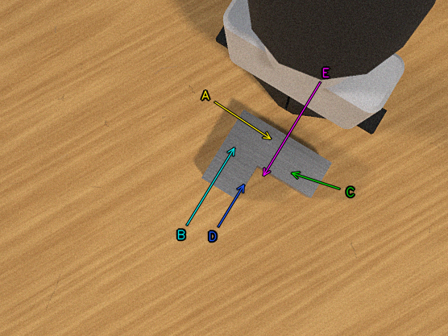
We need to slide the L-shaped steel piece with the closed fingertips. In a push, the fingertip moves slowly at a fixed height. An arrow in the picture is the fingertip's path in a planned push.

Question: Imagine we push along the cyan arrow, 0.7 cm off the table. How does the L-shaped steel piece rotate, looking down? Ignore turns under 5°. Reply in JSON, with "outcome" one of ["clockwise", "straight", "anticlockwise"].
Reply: {"outcome": "clockwise"}

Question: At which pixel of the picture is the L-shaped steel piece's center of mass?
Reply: (263, 159)

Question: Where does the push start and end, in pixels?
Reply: From (186, 224) to (234, 148)
